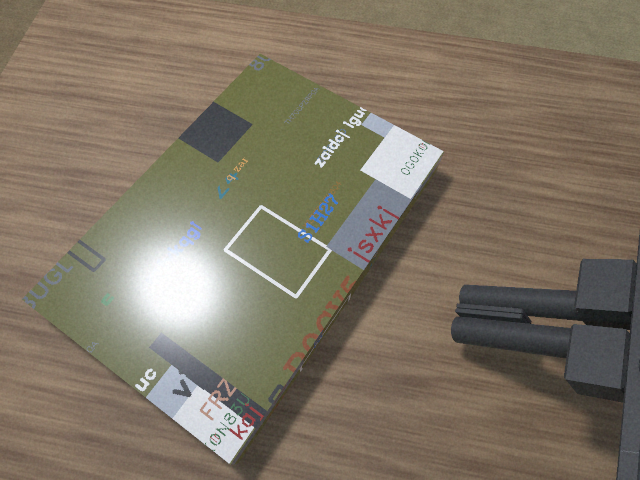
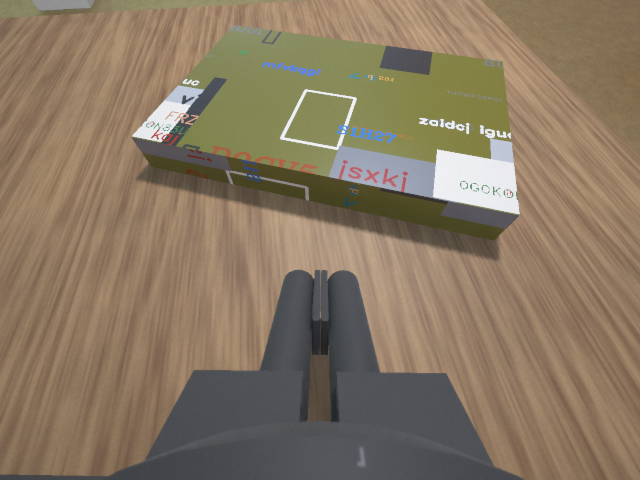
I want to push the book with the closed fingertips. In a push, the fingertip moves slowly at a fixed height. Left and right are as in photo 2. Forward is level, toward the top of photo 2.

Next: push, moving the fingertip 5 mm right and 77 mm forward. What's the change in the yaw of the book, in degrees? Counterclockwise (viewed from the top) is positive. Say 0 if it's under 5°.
0
